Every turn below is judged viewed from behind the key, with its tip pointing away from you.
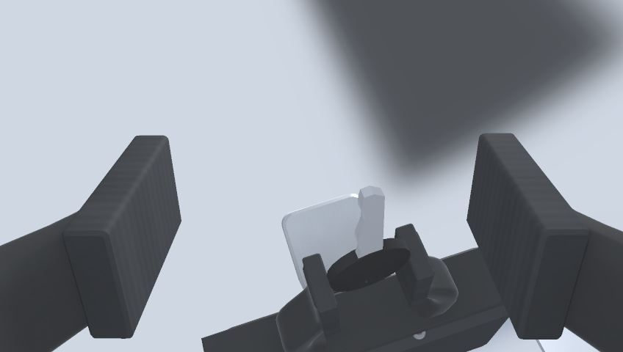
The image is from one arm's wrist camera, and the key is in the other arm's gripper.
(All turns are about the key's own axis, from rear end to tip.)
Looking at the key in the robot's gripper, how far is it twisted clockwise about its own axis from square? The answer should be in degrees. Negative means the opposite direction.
3
